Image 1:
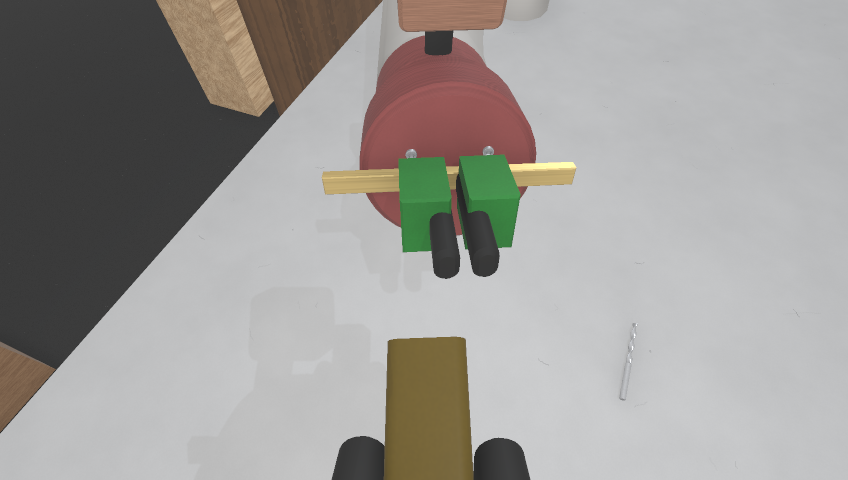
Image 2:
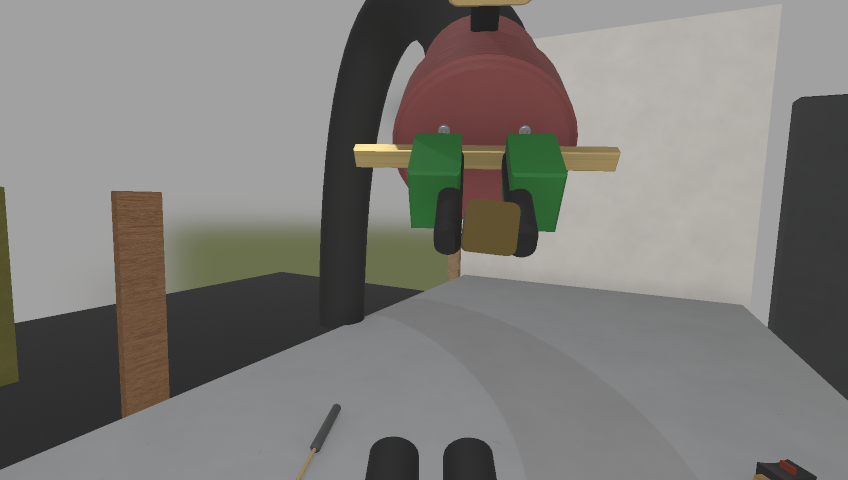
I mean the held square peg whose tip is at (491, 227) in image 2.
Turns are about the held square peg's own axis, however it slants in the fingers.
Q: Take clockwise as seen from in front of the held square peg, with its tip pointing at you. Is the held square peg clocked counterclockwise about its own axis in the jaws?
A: No
